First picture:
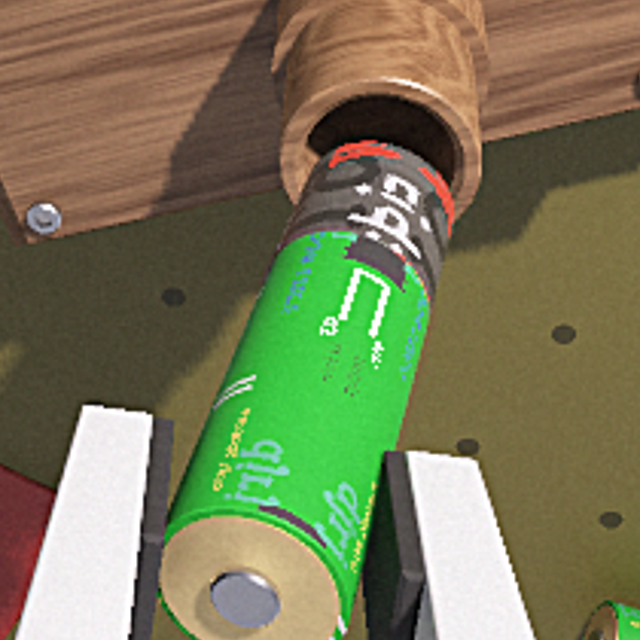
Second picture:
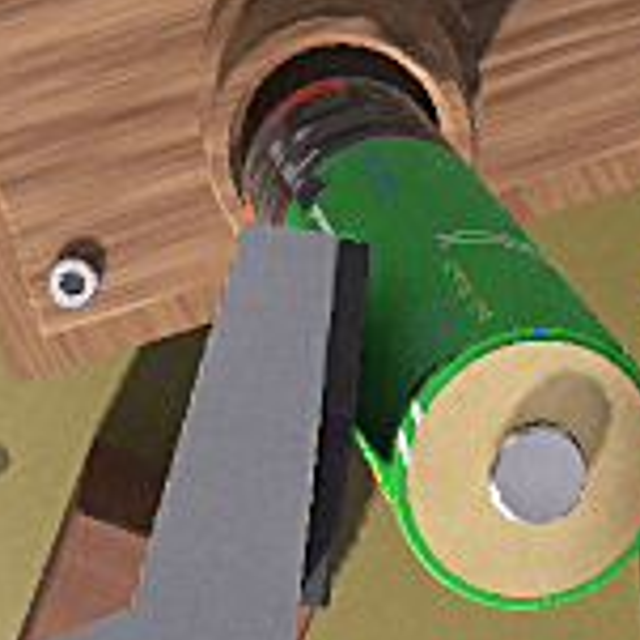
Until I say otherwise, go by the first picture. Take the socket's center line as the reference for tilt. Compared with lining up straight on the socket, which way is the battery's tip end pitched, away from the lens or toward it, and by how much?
Away from the lens, 2°
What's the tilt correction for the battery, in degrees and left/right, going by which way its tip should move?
10° left
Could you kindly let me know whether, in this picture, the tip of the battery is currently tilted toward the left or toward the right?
The tip is tilted toward the right.
